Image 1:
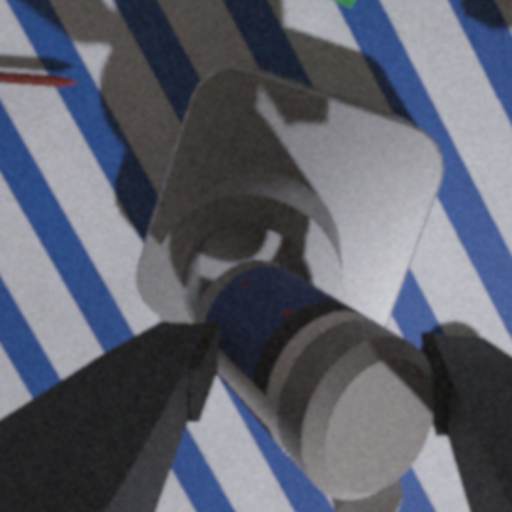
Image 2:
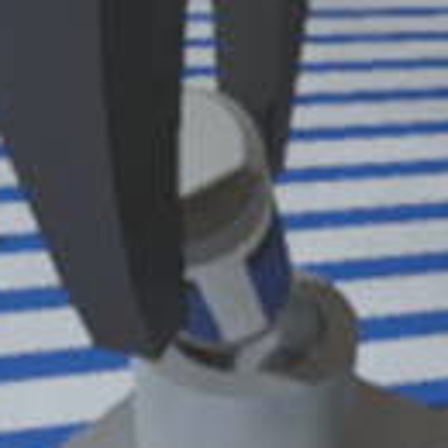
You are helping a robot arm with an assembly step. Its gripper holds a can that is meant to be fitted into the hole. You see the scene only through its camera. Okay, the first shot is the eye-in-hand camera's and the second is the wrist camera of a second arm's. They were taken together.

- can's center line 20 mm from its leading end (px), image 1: [302, 360]
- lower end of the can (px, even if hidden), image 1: [245, 313]
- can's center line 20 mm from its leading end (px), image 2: [202, 230]
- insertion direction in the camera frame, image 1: [0.05, -0.10, 0.99]
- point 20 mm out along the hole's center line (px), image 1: [230, 335]
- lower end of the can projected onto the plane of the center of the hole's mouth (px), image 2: [229, 320]

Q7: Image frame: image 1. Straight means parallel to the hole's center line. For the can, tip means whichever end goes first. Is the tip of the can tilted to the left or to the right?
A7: The tip is tilted to the left.
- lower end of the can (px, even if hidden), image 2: [228, 290]
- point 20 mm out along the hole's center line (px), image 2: [246, 208]
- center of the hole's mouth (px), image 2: [245, 322]
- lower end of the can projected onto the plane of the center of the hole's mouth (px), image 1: [249, 301]

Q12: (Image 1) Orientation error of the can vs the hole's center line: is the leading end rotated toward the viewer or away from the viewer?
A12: away

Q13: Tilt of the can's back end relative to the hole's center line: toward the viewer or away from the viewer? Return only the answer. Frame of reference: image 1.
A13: toward

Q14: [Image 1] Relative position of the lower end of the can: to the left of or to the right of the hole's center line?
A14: right

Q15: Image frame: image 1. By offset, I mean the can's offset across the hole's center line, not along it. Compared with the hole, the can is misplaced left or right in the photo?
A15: Right
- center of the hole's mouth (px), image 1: [247, 288]

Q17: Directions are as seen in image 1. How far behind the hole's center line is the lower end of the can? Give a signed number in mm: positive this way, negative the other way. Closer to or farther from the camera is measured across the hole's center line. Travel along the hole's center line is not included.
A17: +2.3

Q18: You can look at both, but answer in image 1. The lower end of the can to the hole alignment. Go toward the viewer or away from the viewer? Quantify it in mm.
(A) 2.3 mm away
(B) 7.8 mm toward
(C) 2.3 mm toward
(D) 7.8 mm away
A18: C

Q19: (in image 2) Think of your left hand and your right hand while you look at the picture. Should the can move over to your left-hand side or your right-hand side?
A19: It should move over to the right-hand side.

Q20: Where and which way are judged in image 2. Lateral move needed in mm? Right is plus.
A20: 2.6 mm
